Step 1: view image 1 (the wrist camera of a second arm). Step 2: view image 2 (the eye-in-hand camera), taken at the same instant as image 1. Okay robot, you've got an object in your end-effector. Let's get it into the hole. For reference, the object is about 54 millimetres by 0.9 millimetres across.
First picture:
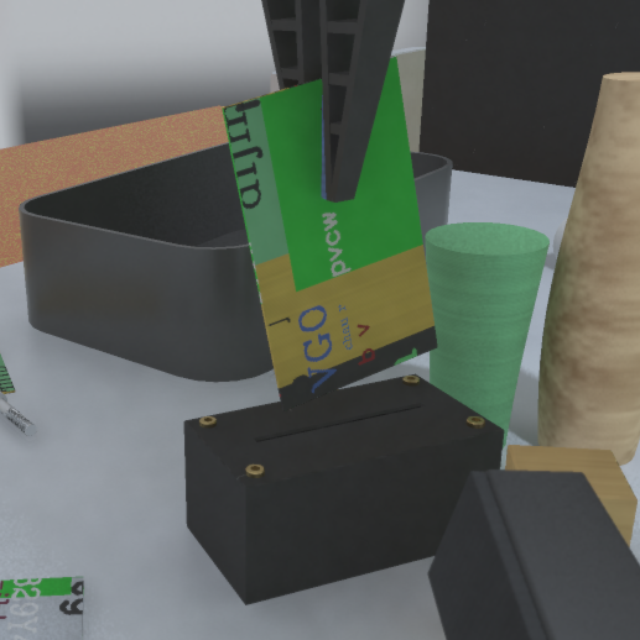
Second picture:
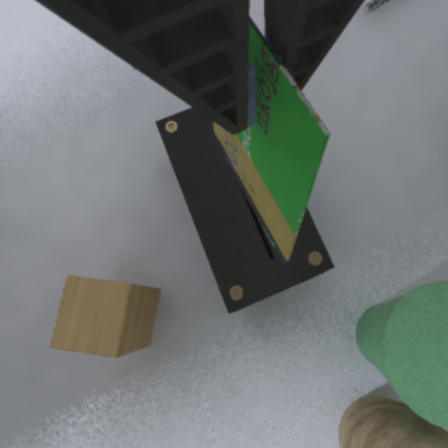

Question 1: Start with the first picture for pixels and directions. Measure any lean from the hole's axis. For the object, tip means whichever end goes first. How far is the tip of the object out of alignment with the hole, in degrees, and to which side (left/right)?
11.0 degrees, right
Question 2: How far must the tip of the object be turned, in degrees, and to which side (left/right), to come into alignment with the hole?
11.0 degrees, left
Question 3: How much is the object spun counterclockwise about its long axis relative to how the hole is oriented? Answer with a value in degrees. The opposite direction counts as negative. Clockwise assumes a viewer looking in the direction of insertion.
4.8
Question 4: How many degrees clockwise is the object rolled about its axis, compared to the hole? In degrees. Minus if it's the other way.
-4.8
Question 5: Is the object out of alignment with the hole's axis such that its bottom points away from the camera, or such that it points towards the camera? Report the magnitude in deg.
0.6° towards
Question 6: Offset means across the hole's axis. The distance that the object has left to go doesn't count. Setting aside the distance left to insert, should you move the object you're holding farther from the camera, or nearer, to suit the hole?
Nearer
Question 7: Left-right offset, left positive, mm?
-5.3 mm
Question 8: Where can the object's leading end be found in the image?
(362, 378)
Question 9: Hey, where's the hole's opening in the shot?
(341, 421)
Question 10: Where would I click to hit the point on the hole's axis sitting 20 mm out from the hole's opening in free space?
(343, 359)
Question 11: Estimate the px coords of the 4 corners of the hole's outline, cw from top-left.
(259, 438), (417, 404), (419, 406), (261, 440)
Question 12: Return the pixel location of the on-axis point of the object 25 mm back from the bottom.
(348, 298)
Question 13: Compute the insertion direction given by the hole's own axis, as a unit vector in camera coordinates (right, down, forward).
[0.06, 0.93, 0.37]
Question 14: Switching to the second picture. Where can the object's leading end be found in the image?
(248, 199)
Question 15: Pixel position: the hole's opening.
(244, 192)
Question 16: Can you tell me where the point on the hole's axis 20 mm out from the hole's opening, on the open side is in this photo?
(242, 179)
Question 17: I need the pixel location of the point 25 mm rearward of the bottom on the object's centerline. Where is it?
(250, 168)
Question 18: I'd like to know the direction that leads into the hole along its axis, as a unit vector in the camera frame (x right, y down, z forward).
[0.02, 0.30, 0.95]
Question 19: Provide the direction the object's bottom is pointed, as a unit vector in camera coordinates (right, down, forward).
[-0.03, 0.47, 0.88]
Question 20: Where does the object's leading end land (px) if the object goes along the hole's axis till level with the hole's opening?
(249, 207)
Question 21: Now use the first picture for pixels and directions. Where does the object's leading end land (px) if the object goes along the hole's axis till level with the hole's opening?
(360, 418)
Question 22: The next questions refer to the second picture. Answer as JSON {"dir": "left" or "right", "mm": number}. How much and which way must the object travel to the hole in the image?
{"dir": "left", "mm": 2.1}
